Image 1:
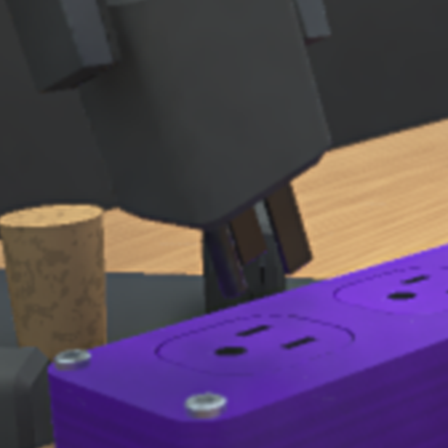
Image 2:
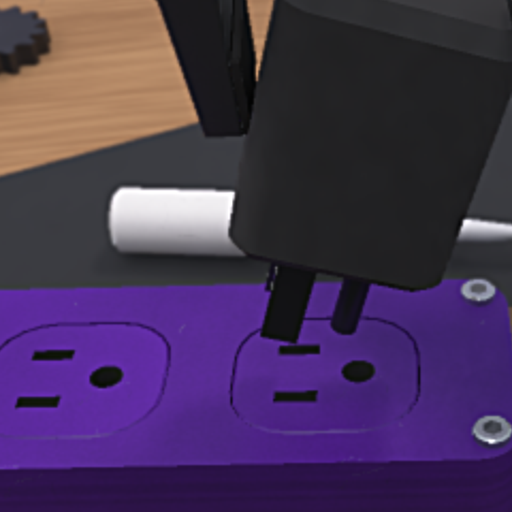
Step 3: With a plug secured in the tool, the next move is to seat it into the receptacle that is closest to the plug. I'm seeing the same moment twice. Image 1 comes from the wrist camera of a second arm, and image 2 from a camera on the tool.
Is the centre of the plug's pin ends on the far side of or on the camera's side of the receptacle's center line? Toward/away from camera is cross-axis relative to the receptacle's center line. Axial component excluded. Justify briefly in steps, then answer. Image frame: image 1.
Image 1: tip at (257, 276), receptacle at (255, 343)
Image 2: tip at (309, 321), receptacle at (325, 372)
Let g be the gap along the axis, d the offset away from image 1's camera, and s the offset to the right in image 1
s ≈ 1.2 mm
In image 1 it looks 12.1 mm out along the axis: 0.96 g + 0.29 d = 12.1
In image 2 it looks -2.1 mm across the axis (right is positive): -0.71 d - 0.71 s = -2.1
Solving: g = 12.1 mm, d = 1.8 mm
=> Far side

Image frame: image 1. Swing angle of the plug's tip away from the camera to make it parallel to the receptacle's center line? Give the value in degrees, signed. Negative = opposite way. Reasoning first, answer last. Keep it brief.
If it were straight, the plug would be seen about 76° from end-on
It's seen about 65° from end-on
Its upper end leans 76 - 65 = 11° towards the camera, so its tip points away from the camera
=> -11

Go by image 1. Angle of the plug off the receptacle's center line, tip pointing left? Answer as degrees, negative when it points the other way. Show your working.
Tip at (257, 276)
50 mm back along its center line: (177, 23)
If it were straight, that would be at (239, 4)
The difference has a component of 61.5 px left
At about 5.74 px/mm, that's 61.5 / 5.74 = 10.7 mm
Its upper end leans asin(10.7 / 50) = 12° that way, so its tip points right
=> -12
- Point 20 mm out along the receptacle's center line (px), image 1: (248, 237)
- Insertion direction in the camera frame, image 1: [0.06, 0.98, 0.17]
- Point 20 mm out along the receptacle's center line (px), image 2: (318, 282)
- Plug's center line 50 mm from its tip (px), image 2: (385, 58)
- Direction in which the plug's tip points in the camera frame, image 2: [-0.26, 0.72, 0.64]
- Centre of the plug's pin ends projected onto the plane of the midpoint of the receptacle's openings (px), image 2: (314, 374)
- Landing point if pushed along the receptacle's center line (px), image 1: (261, 340)
